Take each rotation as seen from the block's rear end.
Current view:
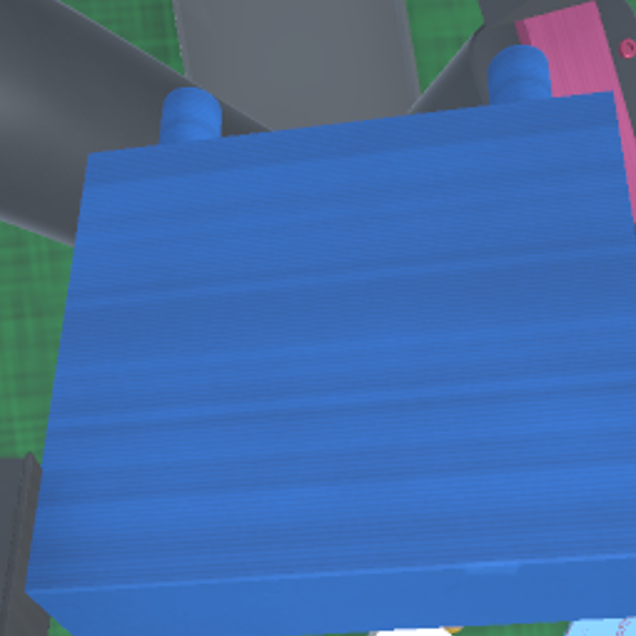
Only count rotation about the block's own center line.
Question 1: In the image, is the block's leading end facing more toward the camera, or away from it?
away

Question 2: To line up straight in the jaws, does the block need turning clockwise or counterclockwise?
clockwise

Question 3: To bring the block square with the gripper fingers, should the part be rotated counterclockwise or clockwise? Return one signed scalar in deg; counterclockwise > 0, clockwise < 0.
-9
